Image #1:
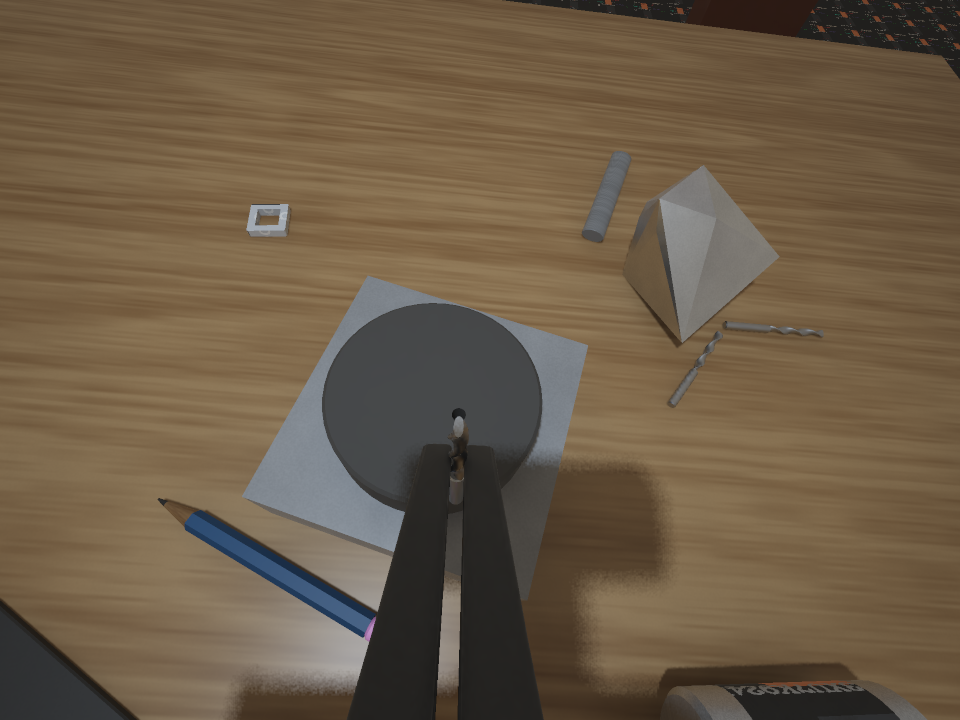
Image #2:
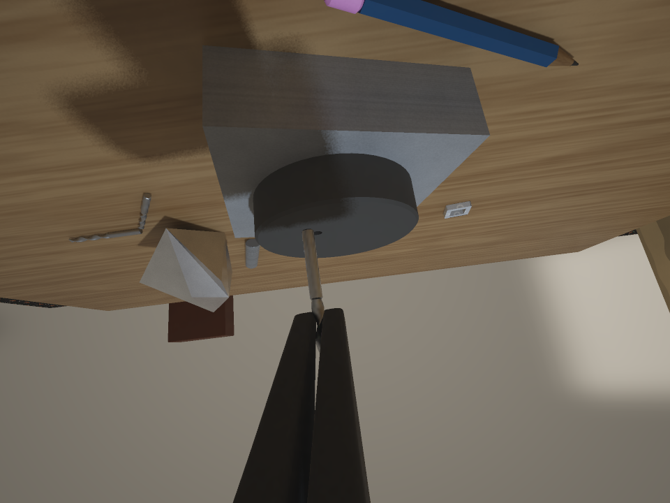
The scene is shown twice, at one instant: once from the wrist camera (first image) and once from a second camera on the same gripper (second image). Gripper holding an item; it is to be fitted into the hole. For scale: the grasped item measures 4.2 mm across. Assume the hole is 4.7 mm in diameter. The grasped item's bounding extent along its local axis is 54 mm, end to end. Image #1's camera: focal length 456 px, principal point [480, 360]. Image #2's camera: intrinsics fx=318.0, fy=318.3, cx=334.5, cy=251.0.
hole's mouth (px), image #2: [316, 233]
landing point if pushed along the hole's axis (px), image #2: [305, 206]
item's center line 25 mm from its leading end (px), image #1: [456, 472]
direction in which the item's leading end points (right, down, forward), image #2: [-0.15, -0.96, 0.24]
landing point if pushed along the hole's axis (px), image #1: [454, 503]
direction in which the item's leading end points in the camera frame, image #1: [-0.06, 0.50, 0.86]
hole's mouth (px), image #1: [458, 414]
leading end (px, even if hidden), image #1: [455, 497]
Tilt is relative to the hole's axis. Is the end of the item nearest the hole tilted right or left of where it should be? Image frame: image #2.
left
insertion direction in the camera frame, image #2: [-0.12, -0.95, 0.28]
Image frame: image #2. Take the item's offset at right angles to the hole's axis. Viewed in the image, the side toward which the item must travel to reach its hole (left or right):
Right
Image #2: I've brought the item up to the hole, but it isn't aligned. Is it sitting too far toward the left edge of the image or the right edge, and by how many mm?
The left edge, 4 mm
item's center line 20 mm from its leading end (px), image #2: [314, 287]
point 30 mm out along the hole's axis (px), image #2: [324, 300]
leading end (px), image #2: [307, 230]
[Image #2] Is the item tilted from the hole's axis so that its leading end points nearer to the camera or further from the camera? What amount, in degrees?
2° nearer
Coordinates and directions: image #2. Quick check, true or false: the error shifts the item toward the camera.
True
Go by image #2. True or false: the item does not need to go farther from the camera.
False
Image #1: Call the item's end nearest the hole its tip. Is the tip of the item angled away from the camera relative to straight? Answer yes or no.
no
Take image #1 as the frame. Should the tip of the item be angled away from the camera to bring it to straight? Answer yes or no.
yes
